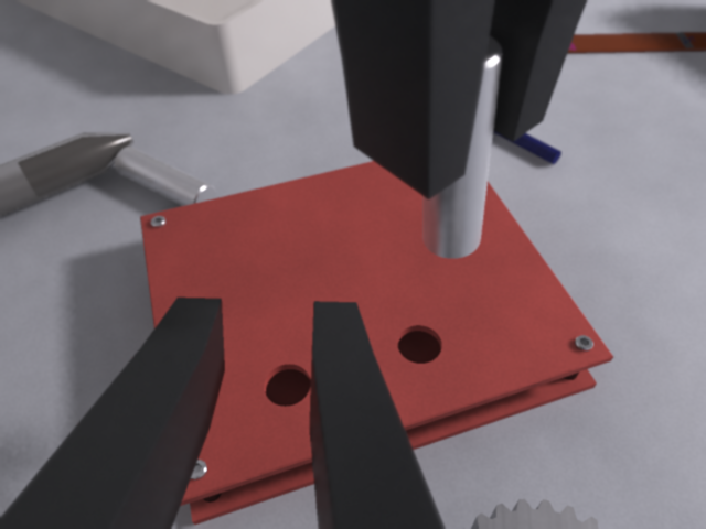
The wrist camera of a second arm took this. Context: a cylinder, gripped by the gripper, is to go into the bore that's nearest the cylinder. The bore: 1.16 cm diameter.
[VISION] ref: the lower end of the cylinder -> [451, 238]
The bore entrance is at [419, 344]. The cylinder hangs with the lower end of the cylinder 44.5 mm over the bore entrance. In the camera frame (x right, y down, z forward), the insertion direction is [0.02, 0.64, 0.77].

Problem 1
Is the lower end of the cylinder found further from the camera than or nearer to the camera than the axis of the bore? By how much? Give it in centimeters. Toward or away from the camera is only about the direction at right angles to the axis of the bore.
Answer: 0.25 cm nearer
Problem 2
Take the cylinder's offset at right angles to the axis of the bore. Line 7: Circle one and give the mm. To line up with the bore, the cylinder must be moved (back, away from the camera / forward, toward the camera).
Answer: Back, away from the camera, 2.5 mm
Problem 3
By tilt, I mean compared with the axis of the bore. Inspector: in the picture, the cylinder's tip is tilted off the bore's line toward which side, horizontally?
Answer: Right
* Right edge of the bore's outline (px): [441, 347]
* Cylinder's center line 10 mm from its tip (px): [453, 202]
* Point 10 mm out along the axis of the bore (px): [422, 322]
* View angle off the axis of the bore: 32°
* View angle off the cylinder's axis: 42°
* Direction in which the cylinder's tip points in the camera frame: [0.09, 0.64, 0.76]
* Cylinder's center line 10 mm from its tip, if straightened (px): [457, 201]
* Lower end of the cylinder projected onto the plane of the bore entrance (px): [432, 354]
